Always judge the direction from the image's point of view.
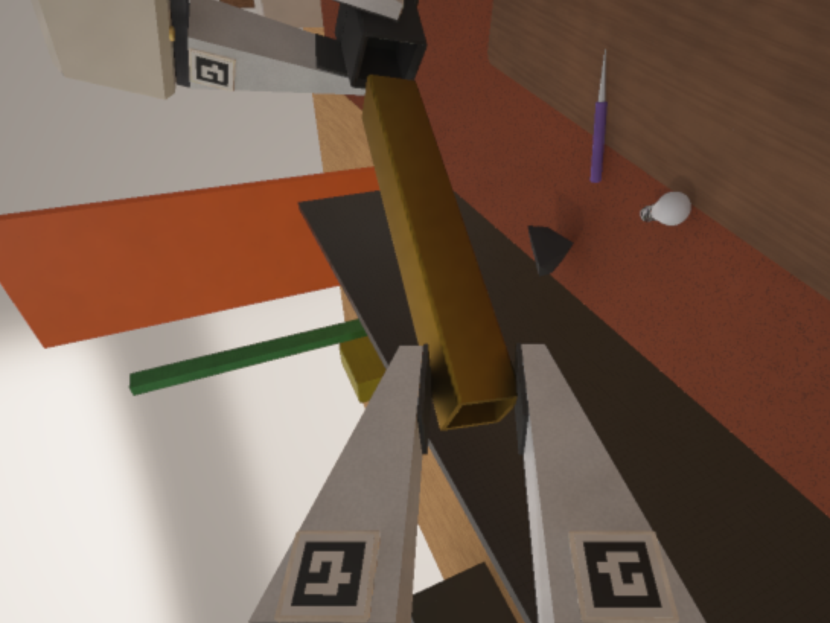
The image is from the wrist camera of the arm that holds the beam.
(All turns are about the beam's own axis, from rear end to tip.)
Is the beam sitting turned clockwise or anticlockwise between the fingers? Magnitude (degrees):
19.1° clockwise
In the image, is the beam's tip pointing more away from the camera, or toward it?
away
